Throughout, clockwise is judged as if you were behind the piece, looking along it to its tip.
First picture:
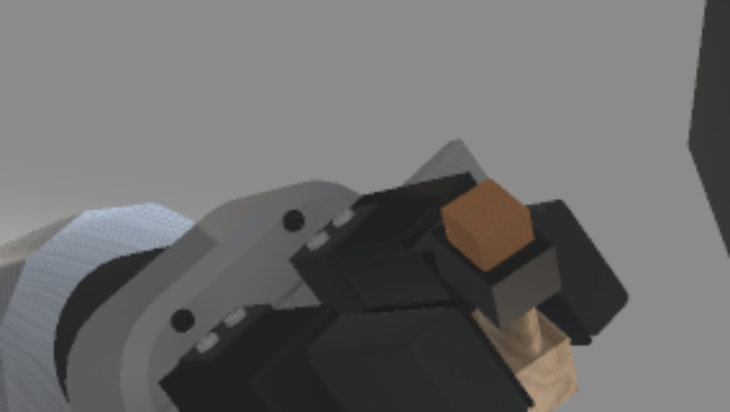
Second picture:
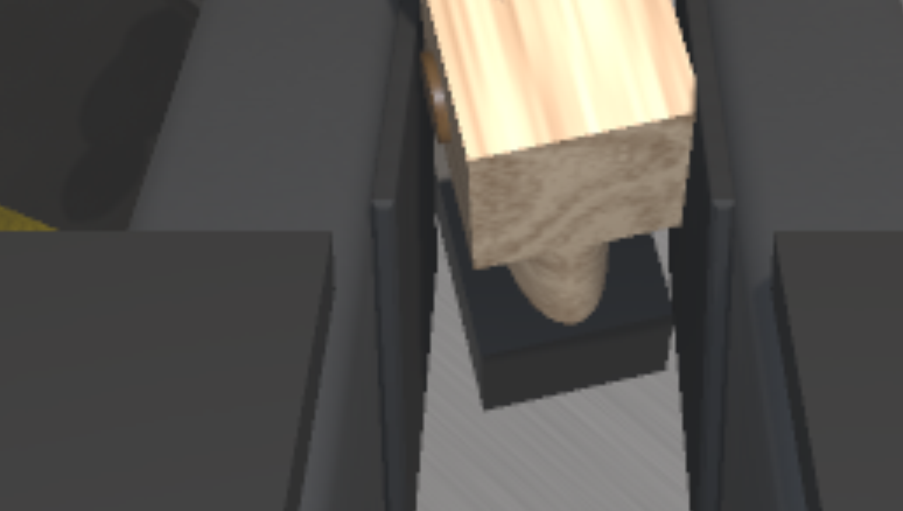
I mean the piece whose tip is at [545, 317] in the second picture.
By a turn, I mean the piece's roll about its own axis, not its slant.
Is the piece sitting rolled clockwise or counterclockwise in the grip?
Counterclockwise
